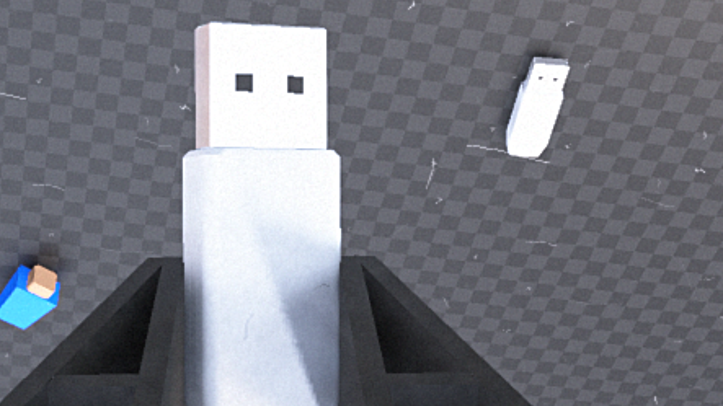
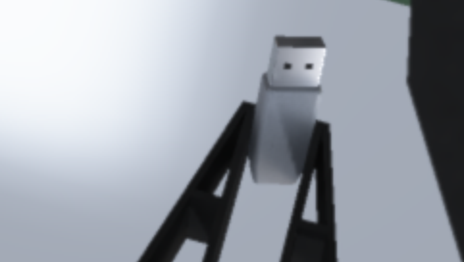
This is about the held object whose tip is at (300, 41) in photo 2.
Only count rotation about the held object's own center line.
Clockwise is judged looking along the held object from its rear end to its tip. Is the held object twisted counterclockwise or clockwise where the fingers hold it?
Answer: Clockwise
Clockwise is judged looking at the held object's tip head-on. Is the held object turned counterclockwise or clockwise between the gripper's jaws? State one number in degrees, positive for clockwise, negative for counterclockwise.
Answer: -23
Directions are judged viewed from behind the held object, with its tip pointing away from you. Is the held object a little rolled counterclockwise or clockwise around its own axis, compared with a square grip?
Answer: Clockwise
